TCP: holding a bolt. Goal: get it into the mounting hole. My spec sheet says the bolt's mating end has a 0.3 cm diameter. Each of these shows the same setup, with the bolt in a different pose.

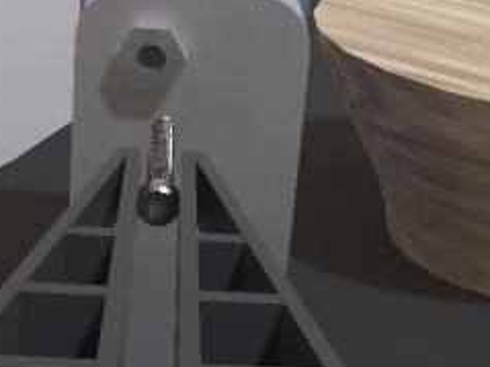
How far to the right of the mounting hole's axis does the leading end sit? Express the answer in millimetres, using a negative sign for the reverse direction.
2.7
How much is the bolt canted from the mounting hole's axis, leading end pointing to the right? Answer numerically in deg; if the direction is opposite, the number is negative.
-1
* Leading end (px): (163, 126)
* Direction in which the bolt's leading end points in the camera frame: [-0.04, -0.33, 0.94]

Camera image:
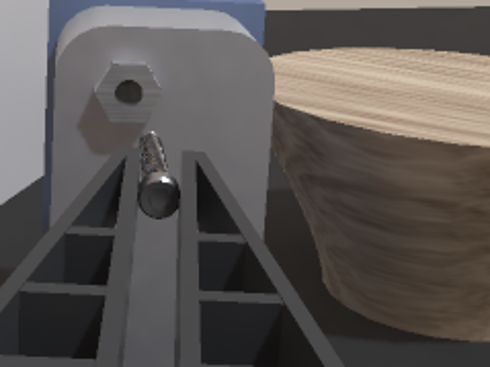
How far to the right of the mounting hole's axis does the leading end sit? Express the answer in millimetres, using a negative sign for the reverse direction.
1.2
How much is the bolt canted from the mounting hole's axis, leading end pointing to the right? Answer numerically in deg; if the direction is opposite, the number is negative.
2
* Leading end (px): (150, 142)
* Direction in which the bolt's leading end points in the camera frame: [-0.11, -0.20, 0.97]

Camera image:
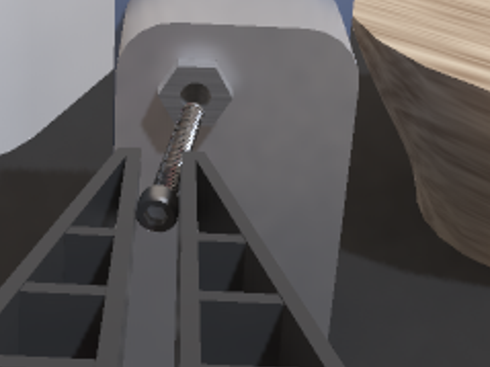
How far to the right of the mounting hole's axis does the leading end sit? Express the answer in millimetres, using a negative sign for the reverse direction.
-0.3
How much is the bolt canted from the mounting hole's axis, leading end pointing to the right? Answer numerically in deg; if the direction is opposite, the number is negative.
10
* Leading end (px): (192, 112)
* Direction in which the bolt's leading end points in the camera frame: [0.14, -0.44, 0.89]

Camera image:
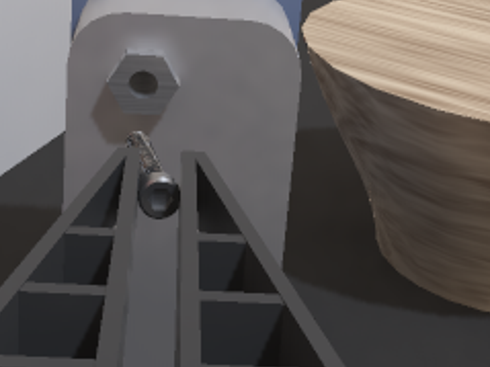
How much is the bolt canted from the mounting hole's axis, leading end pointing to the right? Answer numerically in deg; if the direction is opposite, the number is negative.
-8
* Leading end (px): (137, 141)
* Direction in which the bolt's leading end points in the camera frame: [-0.19, -0.21, 0.96]

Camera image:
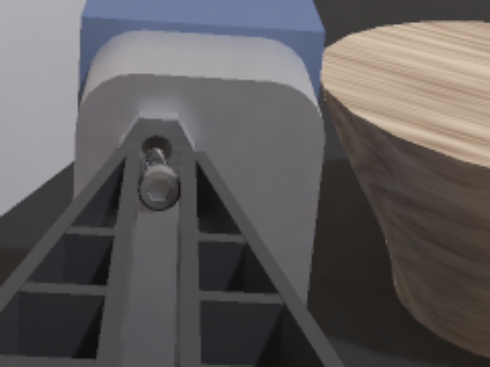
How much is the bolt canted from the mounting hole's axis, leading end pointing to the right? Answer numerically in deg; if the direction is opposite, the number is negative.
-2
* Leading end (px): (155, 159)
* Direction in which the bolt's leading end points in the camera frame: [-0.09, -0.07, 0.99]

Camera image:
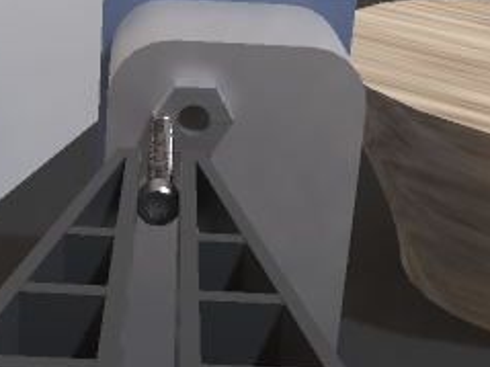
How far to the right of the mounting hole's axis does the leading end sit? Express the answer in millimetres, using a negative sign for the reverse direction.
-4.0
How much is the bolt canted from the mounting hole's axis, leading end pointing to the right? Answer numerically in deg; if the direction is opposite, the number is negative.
2
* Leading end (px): (163, 126)
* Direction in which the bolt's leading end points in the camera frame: [-0.04, -0.33, 0.94]

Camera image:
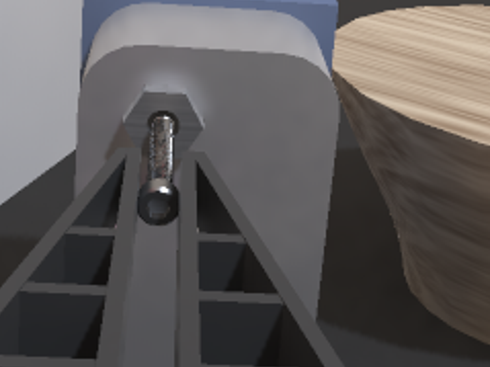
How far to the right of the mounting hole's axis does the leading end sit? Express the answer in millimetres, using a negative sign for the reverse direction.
0.0
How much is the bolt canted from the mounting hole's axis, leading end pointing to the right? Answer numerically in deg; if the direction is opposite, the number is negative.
0
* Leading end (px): (163, 126)
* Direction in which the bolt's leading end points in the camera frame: [-0.04, -0.33, 0.94]
